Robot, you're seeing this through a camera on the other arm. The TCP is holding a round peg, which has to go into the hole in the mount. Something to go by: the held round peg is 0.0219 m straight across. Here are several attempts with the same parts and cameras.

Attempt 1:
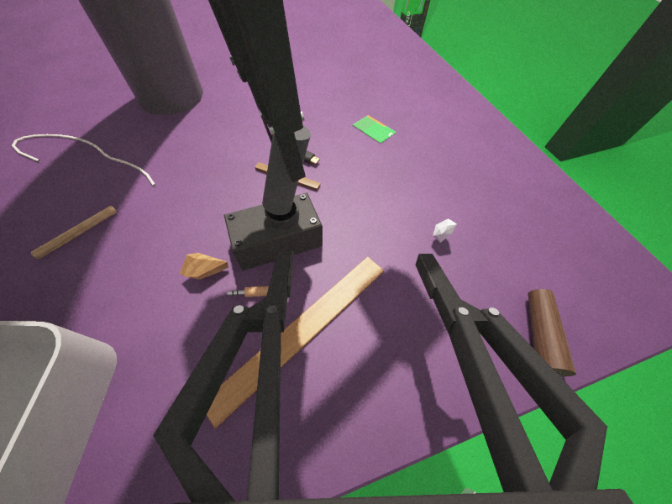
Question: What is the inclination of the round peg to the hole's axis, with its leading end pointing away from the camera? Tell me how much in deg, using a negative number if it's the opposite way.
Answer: -5
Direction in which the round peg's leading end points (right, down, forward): [-0.29, 0.61, 0.73]

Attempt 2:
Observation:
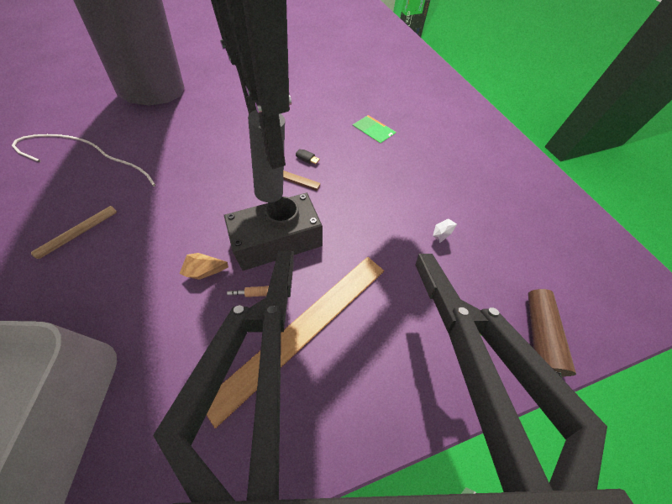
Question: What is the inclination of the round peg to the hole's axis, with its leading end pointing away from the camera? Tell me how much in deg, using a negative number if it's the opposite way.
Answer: -1
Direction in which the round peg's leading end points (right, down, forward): [-0.15, 0.56, 0.81]

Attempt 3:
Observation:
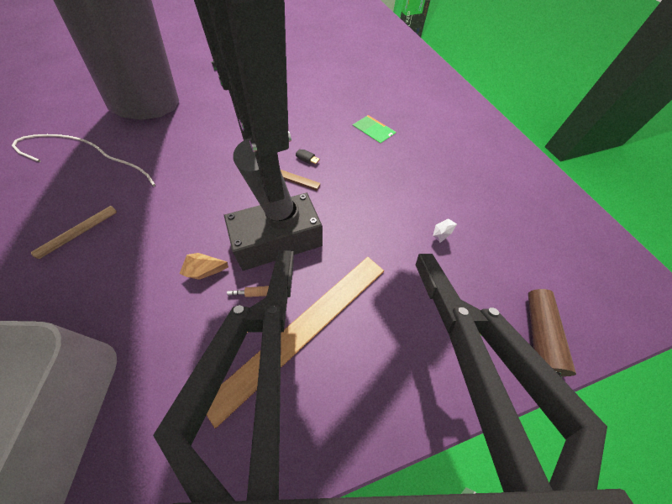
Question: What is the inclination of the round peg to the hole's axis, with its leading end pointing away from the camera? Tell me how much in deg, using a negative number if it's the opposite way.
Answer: +11
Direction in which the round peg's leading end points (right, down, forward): [0.06, 0.32, 0.94]

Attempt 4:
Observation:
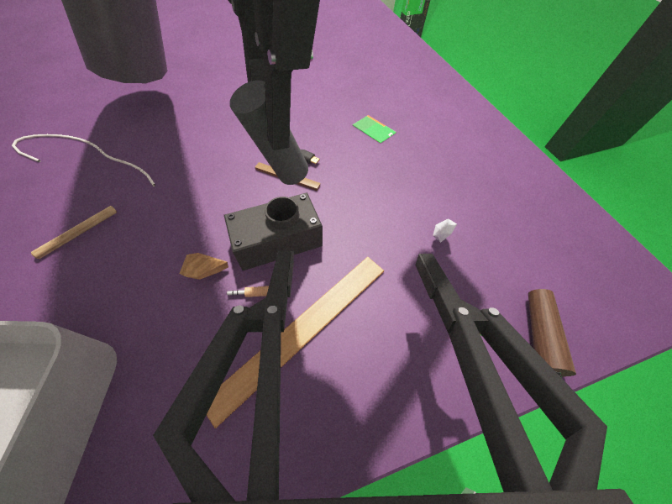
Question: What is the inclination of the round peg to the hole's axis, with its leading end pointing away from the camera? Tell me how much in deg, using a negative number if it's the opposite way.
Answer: +6
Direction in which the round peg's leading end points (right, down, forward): [0.25, 0.36, 0.90]

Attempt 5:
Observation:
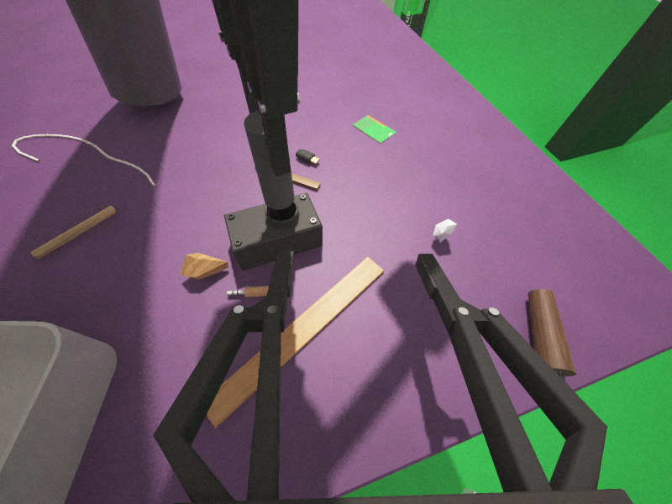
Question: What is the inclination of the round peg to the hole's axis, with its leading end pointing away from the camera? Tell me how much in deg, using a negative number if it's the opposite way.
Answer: 0
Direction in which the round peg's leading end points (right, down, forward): [-0.02, 0.51, 0.86]

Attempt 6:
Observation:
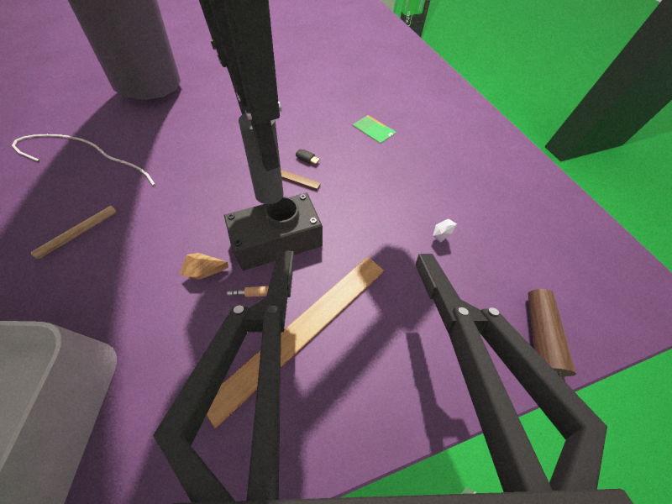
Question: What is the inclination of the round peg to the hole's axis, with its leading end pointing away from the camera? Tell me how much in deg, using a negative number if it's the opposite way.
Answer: -4
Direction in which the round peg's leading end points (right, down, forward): [-0.04, 0.59, 0.81]

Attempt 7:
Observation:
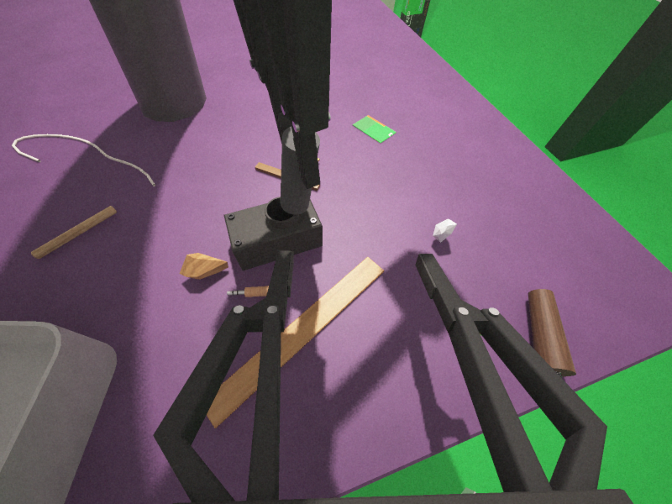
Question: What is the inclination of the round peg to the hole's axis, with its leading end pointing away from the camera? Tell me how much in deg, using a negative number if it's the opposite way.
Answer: +5
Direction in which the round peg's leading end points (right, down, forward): [-0.17, 0.46, 0.87]

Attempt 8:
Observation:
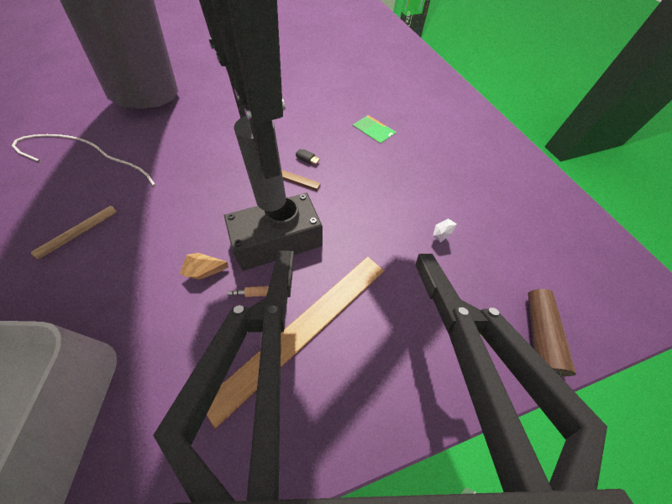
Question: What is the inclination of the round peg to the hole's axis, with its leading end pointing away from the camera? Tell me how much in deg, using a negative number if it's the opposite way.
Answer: 0
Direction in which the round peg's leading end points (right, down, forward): [-0.02, 0.51, 0.86]
